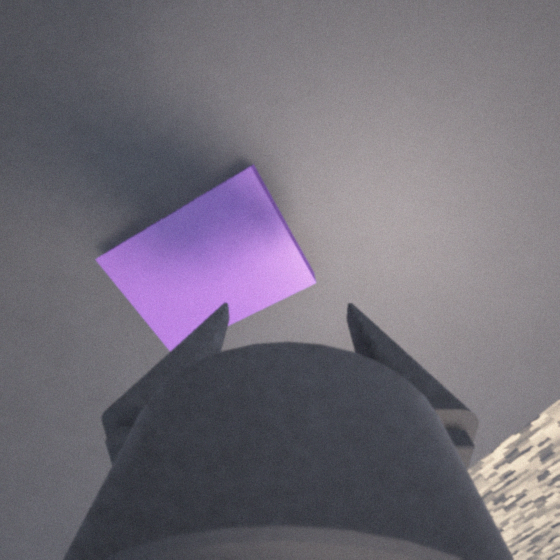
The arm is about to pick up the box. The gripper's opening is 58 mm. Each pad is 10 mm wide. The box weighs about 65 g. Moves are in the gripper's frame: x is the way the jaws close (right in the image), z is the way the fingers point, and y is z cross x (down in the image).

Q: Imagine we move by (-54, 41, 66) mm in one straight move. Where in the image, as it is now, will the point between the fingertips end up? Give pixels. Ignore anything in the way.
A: (212, 316)

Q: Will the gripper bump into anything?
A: No.
